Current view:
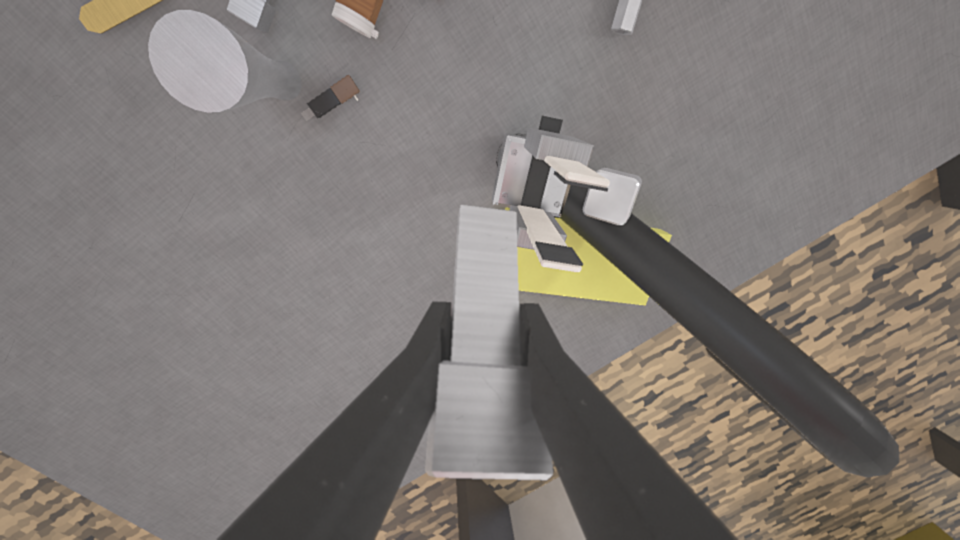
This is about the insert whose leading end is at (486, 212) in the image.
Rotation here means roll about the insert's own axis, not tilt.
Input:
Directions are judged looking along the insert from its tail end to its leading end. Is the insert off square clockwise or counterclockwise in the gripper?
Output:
Clockwise

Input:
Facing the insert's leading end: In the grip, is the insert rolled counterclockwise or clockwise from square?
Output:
Counterclockwise

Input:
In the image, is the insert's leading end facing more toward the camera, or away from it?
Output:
Away
